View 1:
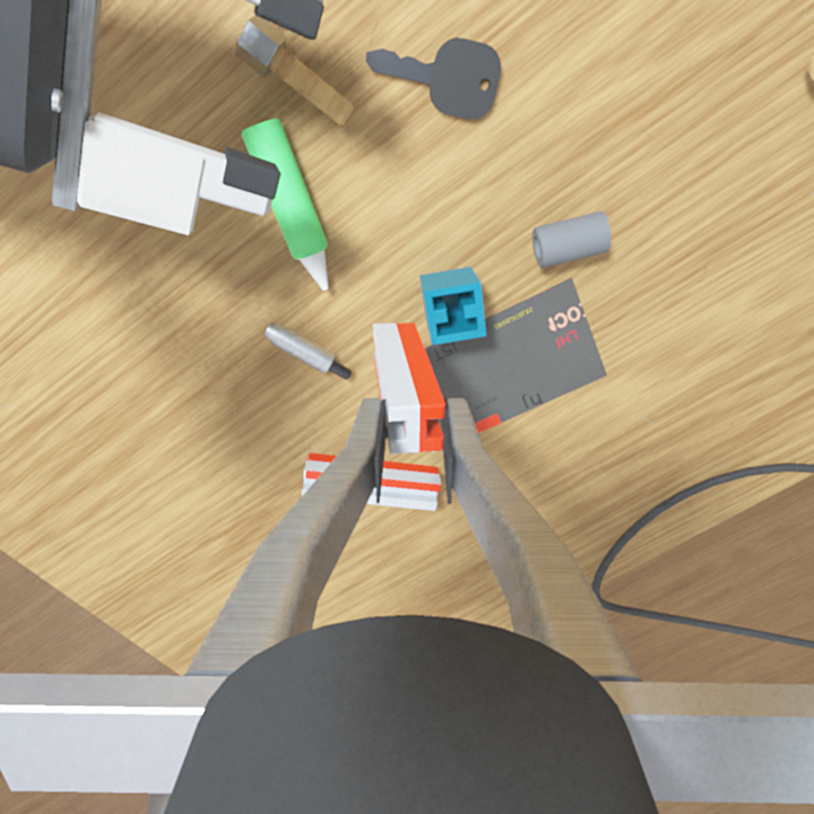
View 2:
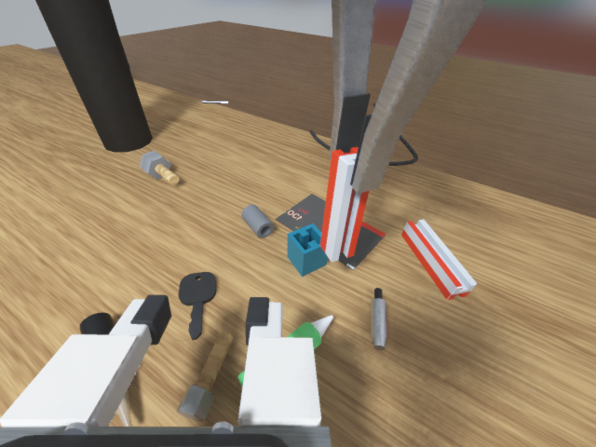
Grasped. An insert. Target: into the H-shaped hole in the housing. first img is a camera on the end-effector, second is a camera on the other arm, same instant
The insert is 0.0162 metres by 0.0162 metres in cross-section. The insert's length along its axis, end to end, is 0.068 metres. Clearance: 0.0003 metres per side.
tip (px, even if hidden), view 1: (394, 342)
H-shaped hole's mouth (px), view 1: (455, 314)
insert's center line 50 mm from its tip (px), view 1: (409, 401)
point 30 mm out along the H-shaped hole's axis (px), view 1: (466, 339)
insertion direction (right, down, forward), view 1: [-0.05, -0.45, 0.89]
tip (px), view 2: (336, 251)
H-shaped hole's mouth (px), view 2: (308, 237)
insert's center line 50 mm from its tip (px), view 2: (348, 185)
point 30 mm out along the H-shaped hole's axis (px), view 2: (311, 206)
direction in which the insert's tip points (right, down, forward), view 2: [-0.03, 0.77, 0.63]
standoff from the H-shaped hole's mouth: 9.1 mm
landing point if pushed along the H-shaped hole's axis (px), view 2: (334, 260)
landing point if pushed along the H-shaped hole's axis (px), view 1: (393, 334)

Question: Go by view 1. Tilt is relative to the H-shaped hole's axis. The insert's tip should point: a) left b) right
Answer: b

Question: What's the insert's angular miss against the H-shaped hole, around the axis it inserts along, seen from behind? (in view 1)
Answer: 9 degrees clockwise

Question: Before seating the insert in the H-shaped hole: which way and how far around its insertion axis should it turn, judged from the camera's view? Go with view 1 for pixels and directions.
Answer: counterclockwise 9°

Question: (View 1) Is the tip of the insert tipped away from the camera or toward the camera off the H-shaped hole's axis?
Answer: toward

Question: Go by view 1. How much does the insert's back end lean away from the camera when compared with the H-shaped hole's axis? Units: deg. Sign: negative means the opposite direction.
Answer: 3

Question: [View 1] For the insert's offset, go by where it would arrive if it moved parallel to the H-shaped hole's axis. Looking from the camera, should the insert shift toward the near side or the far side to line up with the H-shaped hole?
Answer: Near side

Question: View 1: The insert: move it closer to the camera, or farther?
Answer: Closer

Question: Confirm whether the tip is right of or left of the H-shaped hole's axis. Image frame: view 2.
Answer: right

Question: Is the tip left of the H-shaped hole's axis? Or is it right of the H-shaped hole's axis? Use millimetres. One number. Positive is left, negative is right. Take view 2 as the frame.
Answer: -20.4
